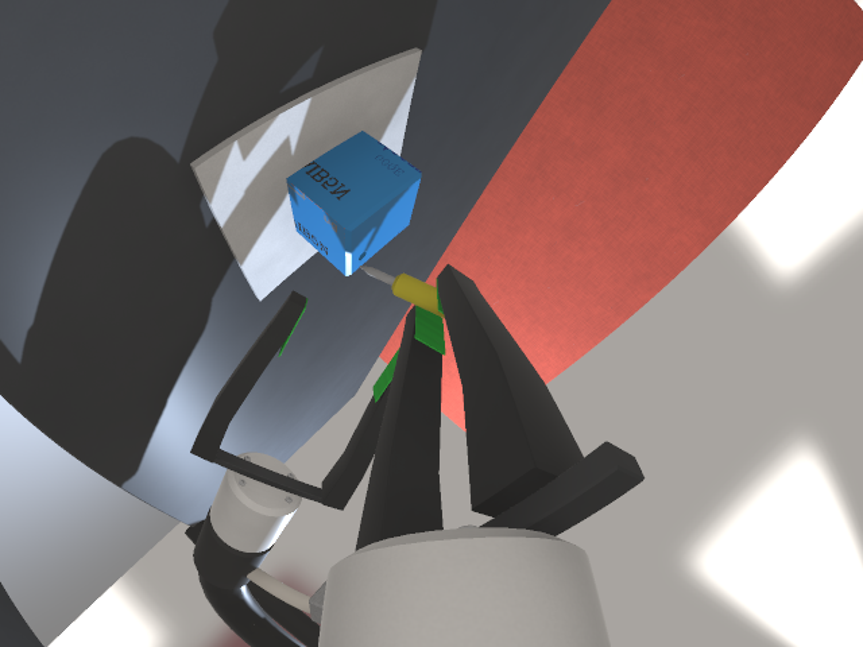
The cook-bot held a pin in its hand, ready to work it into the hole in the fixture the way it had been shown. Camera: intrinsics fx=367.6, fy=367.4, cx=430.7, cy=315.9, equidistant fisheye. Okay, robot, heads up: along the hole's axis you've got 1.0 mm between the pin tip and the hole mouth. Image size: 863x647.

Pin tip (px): (359, 266)
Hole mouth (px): (362, 255)
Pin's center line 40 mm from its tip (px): (430, 298)
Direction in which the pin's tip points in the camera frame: [-0.90, -0.42, 0.13]
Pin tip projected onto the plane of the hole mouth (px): (358, 265)
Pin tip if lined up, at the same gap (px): (364, 257)
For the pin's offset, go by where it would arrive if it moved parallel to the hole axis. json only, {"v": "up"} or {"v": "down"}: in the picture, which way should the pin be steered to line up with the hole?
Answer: {"v": "up"}
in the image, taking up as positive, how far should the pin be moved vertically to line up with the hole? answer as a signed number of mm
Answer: +4.8 mm
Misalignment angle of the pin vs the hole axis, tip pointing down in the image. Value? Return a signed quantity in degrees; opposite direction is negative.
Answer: 16
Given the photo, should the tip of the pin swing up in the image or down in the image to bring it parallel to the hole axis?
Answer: Up
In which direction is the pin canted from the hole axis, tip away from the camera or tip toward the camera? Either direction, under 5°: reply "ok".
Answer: ok
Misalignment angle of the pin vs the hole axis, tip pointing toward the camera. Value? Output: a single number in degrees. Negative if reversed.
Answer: -3
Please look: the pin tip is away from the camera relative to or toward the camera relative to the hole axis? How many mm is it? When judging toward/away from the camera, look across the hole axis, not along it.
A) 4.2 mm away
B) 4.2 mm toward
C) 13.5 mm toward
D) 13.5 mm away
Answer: A
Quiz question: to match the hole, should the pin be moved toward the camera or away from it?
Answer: Toward it
